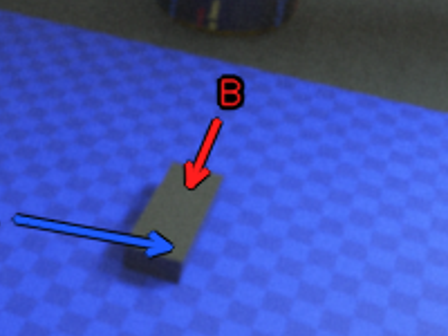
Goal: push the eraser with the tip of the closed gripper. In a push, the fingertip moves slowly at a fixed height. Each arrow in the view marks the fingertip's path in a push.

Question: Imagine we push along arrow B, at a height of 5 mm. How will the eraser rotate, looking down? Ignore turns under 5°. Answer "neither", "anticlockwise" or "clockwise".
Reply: neither
